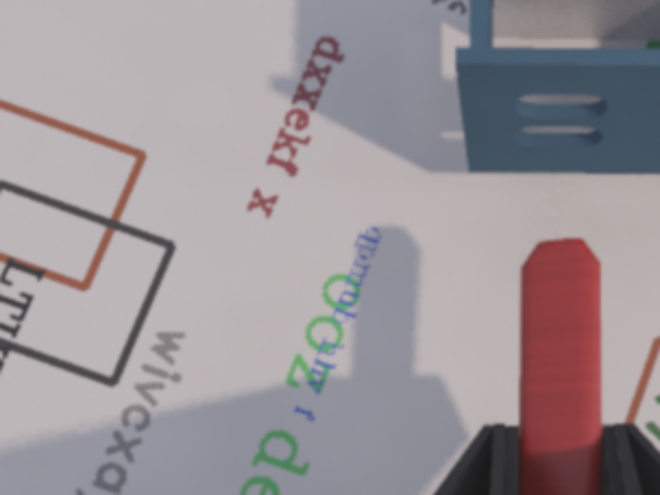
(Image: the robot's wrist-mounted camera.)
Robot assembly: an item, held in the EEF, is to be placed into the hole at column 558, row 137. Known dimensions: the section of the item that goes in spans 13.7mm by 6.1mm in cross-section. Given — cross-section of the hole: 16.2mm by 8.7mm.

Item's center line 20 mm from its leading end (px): (560, 361)
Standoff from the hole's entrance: 25 mm
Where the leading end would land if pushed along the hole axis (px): (559, 96)
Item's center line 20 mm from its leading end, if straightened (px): (561, 362)

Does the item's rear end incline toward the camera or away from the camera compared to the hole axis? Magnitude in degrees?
2° toward

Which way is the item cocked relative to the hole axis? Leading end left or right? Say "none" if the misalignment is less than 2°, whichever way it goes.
none

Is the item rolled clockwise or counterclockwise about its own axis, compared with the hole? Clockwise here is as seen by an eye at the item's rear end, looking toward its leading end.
Counterclockwise

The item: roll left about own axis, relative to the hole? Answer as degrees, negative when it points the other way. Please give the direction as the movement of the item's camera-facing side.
21

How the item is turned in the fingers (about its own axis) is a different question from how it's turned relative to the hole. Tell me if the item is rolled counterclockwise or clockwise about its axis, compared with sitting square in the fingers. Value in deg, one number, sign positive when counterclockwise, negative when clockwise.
21

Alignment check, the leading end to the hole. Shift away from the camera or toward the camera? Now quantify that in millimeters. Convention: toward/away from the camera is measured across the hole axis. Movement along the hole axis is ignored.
15 mm away
